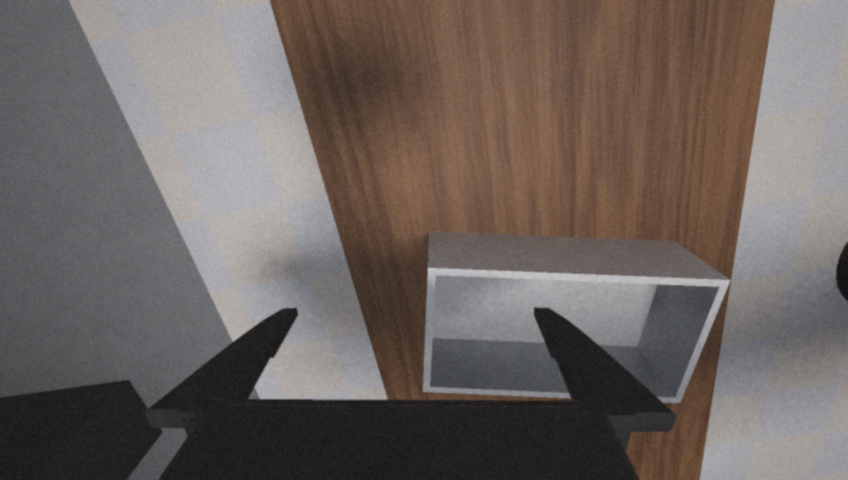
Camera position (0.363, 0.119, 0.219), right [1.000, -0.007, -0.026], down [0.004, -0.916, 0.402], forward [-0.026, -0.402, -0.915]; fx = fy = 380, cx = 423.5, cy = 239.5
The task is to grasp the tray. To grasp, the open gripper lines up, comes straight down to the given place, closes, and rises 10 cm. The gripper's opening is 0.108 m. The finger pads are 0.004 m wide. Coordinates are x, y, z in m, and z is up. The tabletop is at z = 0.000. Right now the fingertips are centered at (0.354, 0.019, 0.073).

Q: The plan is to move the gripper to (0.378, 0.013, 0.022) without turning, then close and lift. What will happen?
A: It's held firmly, and lifts cleanly.

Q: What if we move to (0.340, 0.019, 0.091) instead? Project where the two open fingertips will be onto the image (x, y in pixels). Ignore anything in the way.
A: (249, 334) and (508, 334)

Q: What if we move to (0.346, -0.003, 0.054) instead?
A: (299, 325) and (503, 325)
